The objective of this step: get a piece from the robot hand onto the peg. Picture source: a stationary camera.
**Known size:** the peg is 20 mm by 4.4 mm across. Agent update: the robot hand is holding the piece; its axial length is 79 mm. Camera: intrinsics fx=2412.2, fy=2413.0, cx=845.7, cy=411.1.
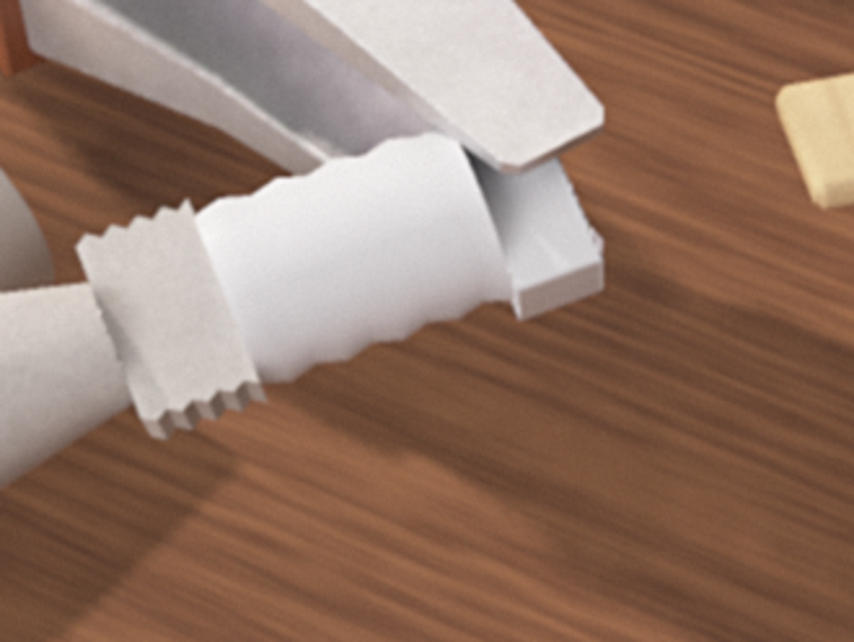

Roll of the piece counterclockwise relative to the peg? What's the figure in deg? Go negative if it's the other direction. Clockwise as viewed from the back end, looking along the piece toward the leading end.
-24
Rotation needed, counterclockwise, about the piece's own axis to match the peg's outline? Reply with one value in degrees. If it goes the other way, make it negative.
+24
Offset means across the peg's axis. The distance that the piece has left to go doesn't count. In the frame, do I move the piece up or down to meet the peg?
down
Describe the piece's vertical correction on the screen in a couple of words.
Move it down
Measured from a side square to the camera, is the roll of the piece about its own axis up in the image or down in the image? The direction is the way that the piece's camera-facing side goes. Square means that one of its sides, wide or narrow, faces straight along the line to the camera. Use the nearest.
up
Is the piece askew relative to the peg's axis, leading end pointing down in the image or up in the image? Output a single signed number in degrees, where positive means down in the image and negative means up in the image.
-9
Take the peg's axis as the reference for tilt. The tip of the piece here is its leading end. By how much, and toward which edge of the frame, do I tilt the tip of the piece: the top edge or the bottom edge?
9° toward the bottom edge
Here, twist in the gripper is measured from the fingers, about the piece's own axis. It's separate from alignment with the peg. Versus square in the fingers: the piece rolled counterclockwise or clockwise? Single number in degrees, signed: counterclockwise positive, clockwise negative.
-23
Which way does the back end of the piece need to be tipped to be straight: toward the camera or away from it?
The back end needs to be tipped away from the camera.
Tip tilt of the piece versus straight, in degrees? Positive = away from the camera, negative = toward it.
+3°
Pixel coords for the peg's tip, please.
(795, 148)
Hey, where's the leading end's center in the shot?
(561, 179)
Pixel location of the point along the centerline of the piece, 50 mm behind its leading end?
(146, 329)
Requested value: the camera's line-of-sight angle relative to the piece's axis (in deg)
82°
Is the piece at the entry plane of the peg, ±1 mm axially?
no
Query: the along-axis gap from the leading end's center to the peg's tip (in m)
0.0284 m
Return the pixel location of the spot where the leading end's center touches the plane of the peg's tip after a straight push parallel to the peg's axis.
(796, 136)
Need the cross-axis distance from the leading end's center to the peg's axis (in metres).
0.0026 m
